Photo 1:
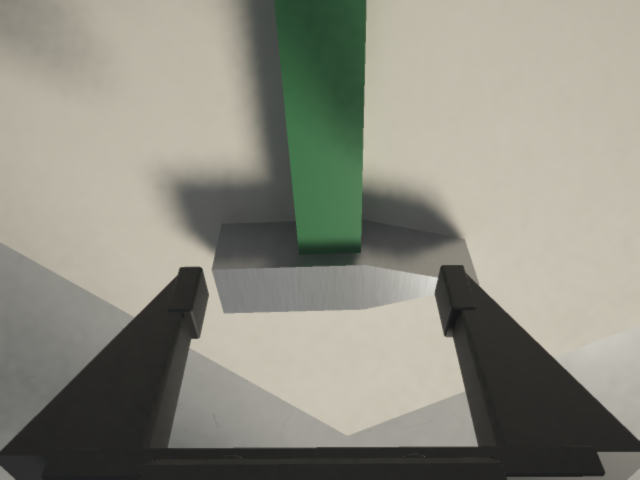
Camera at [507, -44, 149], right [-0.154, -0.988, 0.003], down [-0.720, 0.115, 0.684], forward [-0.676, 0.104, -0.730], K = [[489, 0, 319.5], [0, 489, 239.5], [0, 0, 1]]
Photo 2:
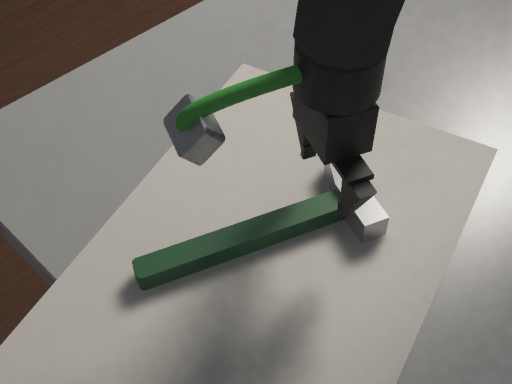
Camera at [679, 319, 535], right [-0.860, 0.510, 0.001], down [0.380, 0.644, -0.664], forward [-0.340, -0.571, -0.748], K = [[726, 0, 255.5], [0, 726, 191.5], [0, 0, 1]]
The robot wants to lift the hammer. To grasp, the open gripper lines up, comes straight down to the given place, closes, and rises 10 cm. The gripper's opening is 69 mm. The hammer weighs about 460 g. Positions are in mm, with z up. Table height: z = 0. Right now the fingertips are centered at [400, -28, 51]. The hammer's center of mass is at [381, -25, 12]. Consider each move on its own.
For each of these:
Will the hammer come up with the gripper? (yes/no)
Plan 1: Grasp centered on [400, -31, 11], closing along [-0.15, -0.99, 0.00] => yes
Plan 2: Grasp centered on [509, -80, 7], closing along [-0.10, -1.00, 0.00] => no
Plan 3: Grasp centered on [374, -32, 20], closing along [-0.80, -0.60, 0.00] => yes
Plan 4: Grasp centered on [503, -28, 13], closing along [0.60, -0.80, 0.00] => no
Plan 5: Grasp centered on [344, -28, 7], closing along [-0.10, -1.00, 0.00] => no
